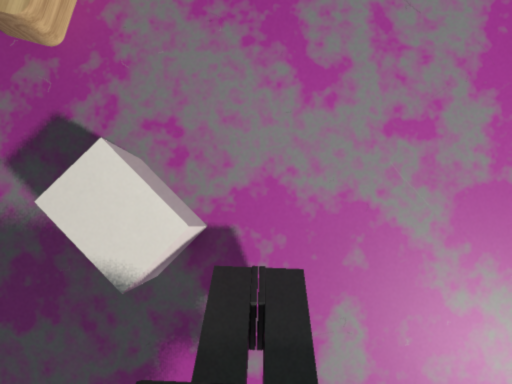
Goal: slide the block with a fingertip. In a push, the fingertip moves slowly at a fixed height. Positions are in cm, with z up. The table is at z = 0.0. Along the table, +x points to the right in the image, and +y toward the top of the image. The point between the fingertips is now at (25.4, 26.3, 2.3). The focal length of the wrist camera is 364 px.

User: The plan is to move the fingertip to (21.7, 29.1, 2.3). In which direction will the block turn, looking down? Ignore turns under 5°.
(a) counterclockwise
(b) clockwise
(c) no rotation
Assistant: a
